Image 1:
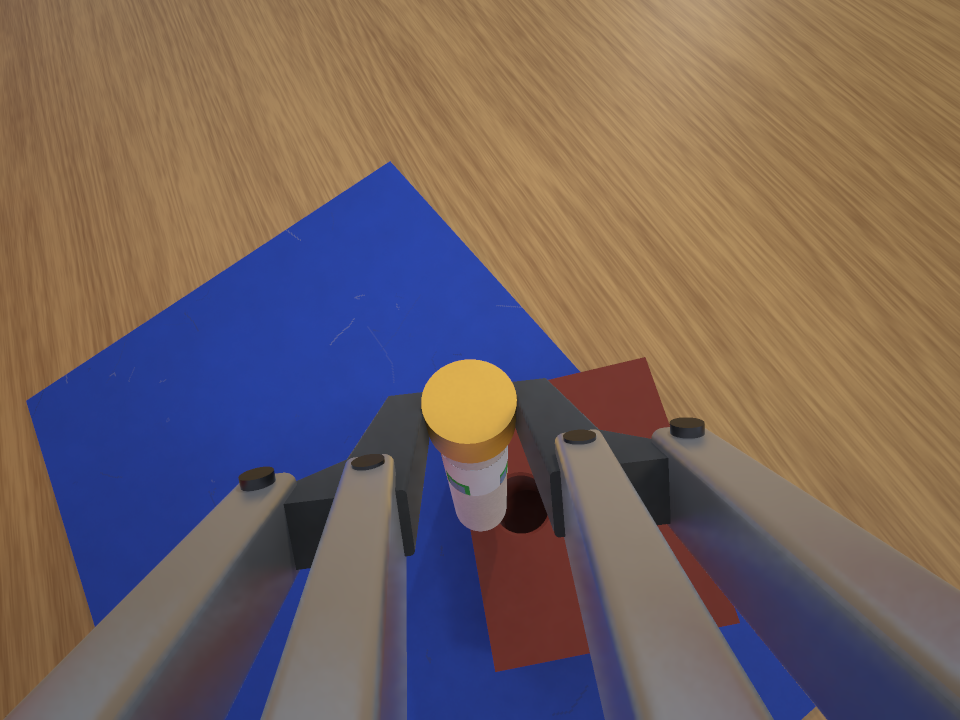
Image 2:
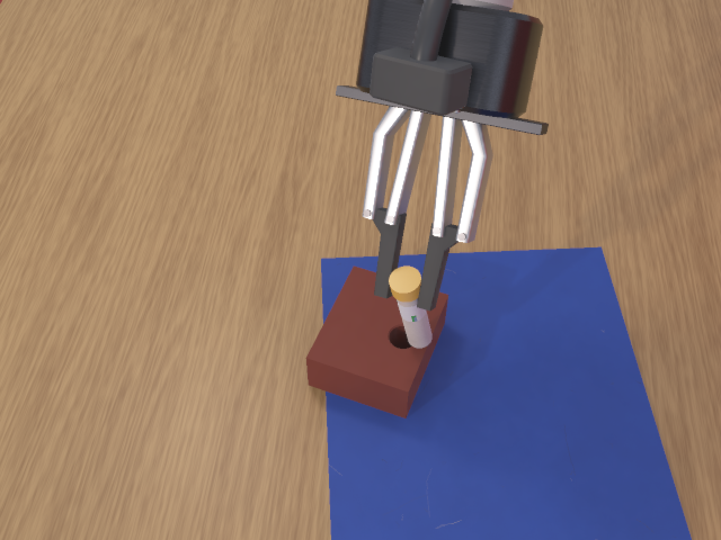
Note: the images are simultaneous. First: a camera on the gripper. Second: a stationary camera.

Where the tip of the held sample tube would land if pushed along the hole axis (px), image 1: (483, 508)
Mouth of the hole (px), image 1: (520, 503)
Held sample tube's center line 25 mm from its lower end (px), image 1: (477, 478)
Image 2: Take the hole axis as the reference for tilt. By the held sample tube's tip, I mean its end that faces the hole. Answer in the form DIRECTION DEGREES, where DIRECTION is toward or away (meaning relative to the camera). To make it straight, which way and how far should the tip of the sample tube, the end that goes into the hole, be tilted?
toward 6
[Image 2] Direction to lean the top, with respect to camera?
Away from the camera.
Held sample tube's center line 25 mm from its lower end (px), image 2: (415, 318)
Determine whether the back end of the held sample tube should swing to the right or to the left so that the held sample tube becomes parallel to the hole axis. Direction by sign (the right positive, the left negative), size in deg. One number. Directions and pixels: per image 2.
10
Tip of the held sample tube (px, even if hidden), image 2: (420, 338)
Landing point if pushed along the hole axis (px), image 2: (419, 343)
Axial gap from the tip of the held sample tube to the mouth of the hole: 0.57 cm
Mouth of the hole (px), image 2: (402, 336)
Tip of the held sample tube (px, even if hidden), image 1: (480, 506)
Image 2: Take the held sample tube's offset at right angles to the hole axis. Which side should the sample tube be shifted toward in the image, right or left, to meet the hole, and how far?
Left, 11.4 mm
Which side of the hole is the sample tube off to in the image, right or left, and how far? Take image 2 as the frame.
Right, 11.4 mm
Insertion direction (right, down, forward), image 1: [0.15, 0.39, 0.91]
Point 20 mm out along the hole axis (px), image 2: (404, 318)
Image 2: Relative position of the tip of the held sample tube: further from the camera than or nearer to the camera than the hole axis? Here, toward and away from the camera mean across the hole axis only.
Nearer
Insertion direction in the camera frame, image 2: [0.00, 0.63, 0.77]
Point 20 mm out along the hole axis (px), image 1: (514, 493)
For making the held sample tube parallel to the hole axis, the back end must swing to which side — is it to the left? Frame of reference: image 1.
Yes
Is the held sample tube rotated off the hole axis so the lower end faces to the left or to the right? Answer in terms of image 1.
Left
